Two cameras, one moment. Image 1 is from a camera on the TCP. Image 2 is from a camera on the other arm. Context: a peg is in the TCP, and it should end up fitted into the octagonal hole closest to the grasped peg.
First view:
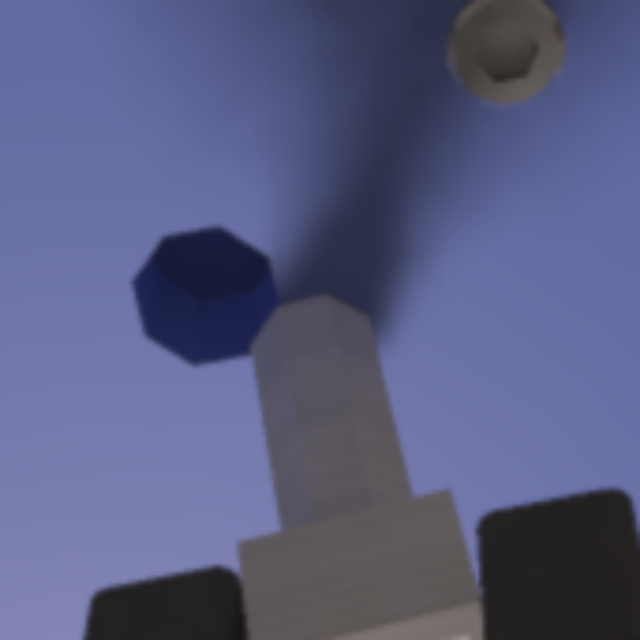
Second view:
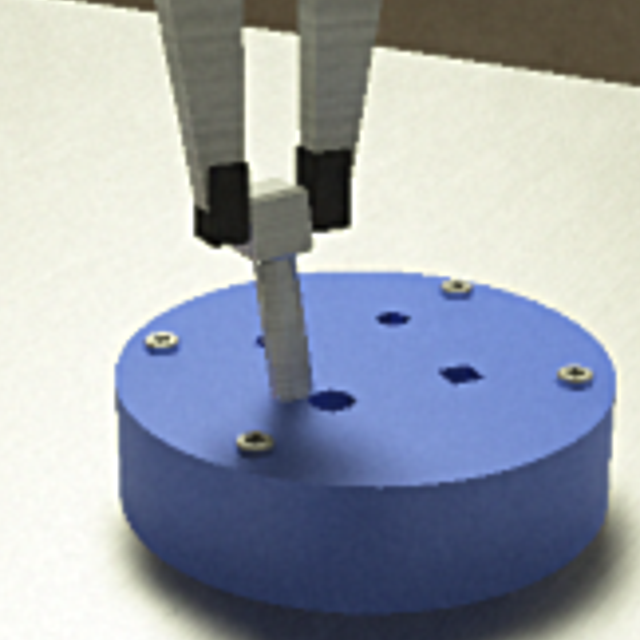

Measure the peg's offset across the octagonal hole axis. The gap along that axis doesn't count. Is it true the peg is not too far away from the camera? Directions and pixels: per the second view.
No
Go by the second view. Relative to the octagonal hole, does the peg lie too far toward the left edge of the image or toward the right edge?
It lies too far toward the left edge.
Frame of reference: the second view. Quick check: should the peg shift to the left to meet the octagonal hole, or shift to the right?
It should shift to the right.
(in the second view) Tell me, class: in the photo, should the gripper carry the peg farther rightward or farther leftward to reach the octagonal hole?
It should carry it farther rightward.
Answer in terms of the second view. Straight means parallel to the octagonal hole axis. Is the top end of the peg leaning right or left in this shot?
Left.
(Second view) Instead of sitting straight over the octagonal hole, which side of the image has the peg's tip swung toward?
Right
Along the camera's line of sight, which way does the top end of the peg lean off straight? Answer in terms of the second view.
Away from the camera
